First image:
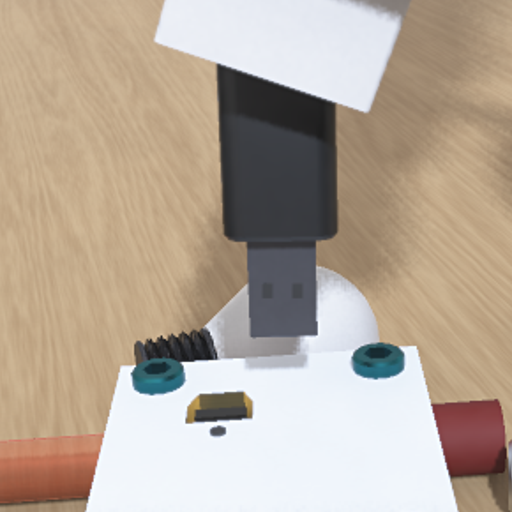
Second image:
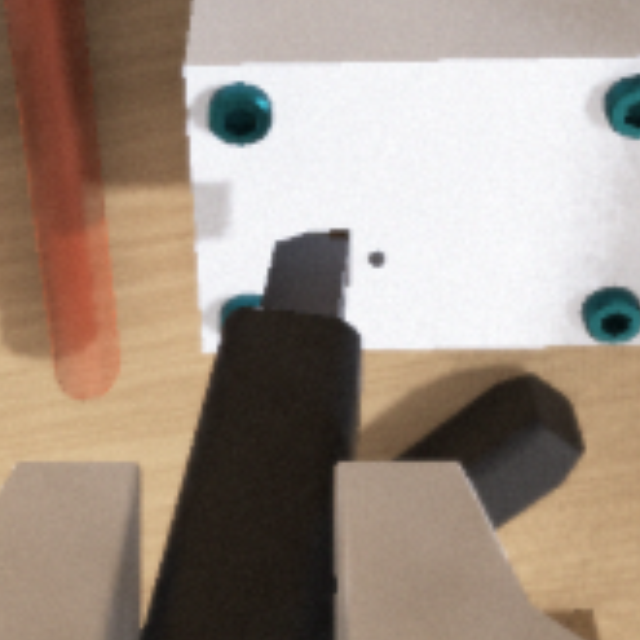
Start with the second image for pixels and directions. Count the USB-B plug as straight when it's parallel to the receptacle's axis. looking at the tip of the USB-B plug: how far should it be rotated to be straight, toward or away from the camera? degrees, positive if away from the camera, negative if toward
-3°

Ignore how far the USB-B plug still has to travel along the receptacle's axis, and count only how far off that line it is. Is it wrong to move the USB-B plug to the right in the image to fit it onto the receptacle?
No

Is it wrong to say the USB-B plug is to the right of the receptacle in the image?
Yes

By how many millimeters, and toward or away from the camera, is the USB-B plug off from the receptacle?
8.7 mm toward the camera.

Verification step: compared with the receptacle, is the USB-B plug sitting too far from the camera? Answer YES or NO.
NO

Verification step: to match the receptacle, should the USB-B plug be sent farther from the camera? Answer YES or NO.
YES

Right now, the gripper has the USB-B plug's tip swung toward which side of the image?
Right

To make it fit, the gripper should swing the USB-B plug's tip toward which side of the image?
Left
